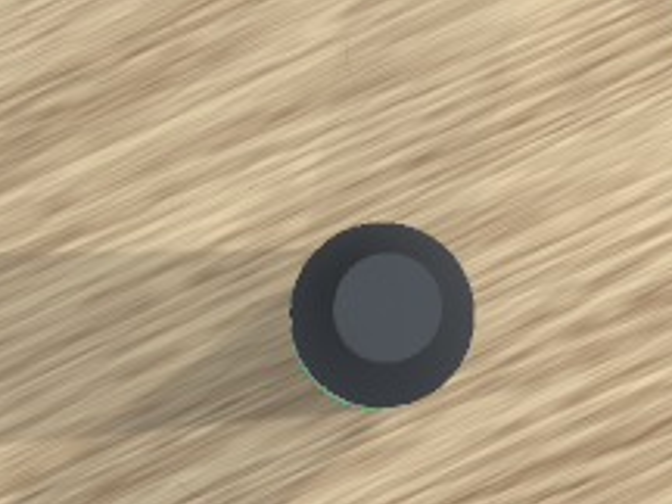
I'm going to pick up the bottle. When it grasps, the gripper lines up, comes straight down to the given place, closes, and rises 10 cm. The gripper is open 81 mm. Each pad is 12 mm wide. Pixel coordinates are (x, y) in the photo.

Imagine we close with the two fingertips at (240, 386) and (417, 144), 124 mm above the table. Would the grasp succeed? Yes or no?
No
